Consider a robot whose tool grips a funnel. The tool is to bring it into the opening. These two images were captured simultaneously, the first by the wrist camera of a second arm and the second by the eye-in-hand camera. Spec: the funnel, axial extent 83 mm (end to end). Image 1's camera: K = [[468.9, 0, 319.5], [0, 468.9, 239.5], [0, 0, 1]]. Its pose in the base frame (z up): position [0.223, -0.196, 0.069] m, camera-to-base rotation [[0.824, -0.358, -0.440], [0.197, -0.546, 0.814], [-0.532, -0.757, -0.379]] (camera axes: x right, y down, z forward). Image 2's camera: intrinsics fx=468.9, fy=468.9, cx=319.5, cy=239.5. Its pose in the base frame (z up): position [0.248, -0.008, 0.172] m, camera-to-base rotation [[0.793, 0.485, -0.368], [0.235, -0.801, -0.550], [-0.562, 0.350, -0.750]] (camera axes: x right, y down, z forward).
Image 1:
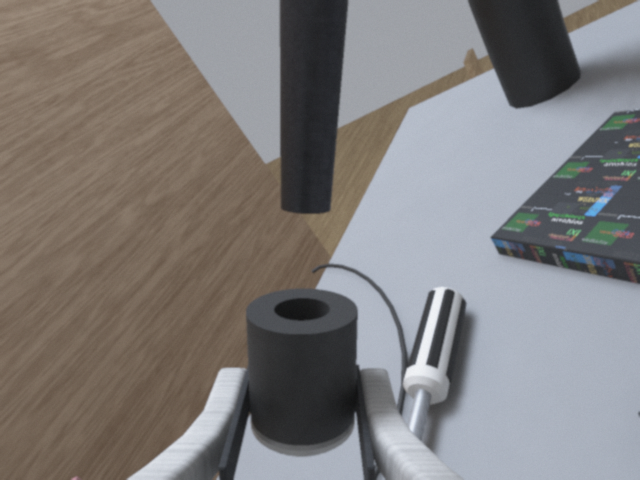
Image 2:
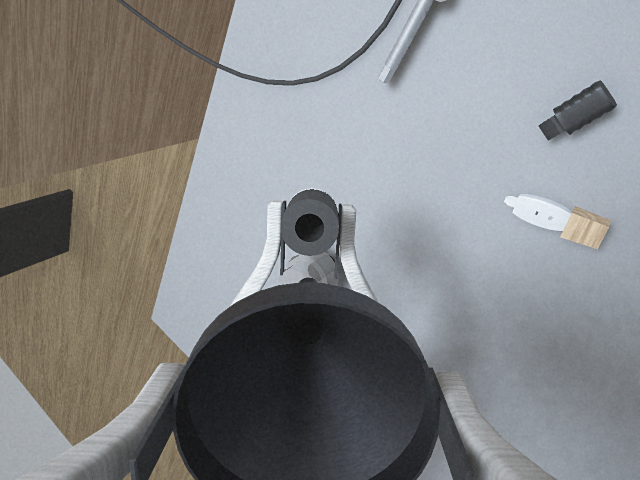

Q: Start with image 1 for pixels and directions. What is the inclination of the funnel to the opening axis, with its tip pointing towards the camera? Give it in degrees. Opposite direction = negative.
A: 0

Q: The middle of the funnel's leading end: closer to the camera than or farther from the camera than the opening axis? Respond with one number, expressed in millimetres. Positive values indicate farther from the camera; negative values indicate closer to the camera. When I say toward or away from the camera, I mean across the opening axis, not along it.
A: -17.6

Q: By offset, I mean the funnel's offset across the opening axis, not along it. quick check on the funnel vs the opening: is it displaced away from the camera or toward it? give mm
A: toward the camera, 17.6 mm

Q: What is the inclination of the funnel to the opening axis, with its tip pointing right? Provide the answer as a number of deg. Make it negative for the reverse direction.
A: -3

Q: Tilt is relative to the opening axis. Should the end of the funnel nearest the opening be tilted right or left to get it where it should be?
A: right
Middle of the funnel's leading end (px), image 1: (305, 208)
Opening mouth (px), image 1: (302, 308)
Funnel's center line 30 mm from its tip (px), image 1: (313, 26)
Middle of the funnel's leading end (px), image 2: (308, 288)
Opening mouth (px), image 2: (309, 228)
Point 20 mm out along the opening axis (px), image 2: (307, 240)
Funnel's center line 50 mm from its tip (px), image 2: (307, 351)
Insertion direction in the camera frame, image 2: [0.03, -0.27, 0.96]
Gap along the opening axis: 27.0 mm
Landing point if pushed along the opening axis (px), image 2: (311, 266)
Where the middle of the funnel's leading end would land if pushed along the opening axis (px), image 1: (306, 345)
